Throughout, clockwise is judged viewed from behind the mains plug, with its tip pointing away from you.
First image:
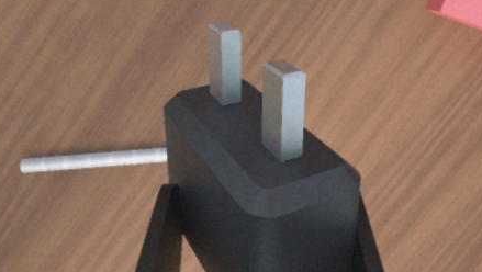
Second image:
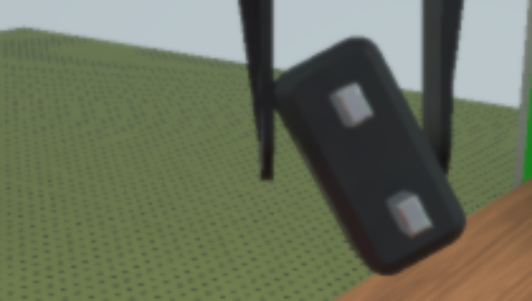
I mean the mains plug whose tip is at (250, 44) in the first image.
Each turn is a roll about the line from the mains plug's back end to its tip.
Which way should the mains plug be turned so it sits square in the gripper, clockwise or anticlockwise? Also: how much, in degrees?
Anticlockwise, 29°
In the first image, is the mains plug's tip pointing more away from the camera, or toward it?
Toward
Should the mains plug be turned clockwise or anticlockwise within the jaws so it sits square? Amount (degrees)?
Anticlockwise, 29°
